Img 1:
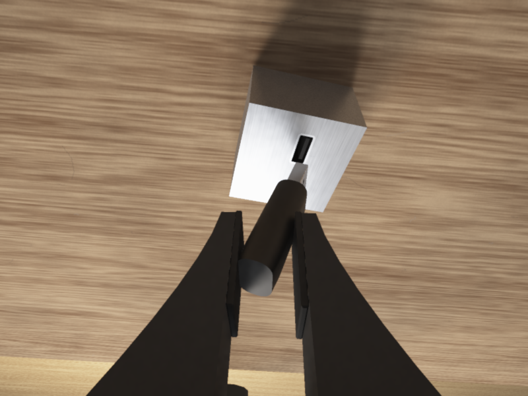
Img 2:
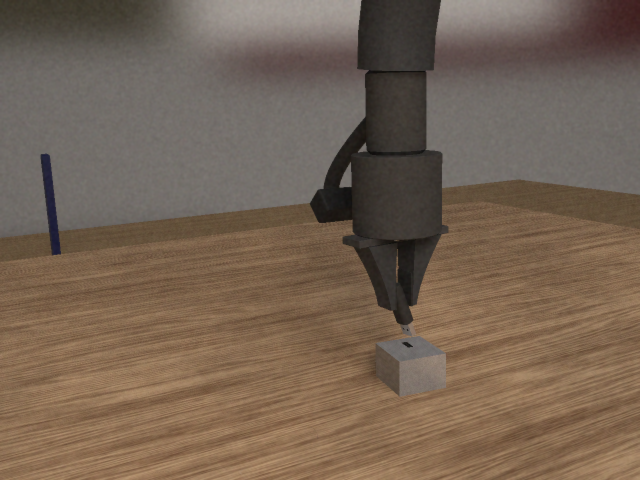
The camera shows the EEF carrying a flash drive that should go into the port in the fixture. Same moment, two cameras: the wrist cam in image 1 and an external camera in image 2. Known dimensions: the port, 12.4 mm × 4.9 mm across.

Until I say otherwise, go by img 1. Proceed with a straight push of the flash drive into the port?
No. Tilt the flash drive's rear end 17° right and 8° away from the camera, pivoting on its leading end. Twist it 13° clockwise, as seen from its rear end. Move the flash drive 1.3 mm right and 3.8 mm towards the camera. Then guide it straight in.
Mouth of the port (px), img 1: (301, 149)
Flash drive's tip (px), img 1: (300, 177)
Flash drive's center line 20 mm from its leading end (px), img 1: (284, 213)
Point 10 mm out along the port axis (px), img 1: (303, 167)
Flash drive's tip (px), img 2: (409, 333)
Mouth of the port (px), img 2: (407, 344)
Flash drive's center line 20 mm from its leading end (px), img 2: (402, 312)
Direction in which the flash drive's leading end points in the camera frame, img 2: [0.34, 0.89, 0.29]
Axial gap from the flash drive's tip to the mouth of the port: 10.6 mm
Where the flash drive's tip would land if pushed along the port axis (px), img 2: (409, 346)
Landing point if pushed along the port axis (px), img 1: (298, 158)
